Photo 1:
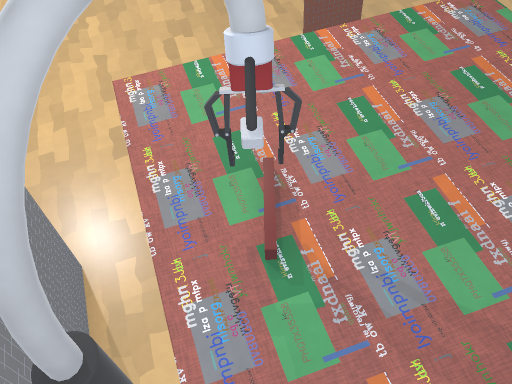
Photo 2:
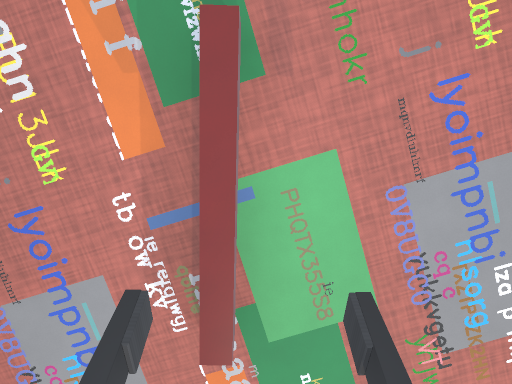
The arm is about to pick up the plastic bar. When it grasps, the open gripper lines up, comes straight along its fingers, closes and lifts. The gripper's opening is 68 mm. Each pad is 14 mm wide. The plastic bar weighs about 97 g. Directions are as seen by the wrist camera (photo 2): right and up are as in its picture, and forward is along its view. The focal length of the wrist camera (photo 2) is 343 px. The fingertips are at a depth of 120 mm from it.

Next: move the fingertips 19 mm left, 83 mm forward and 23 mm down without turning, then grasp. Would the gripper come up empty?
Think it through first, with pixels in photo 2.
Open fingertips: (160, 296) and (276, 297)
Their height above the table: 17 mm
Way in: clear.
The fingers overlap it by 17 mm from their tips.
Width at the pads: 18 mm
Once gripped, the pads press on it head-on.
Weight: about 97 g
Center of mass: (220, 196)
The pads can hold that.
Answer: No.

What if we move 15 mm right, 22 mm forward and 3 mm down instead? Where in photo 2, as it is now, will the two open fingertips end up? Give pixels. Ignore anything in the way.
(204, 293) and (369, 295)

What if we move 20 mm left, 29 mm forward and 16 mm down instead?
(124, 320) and (281, 321)
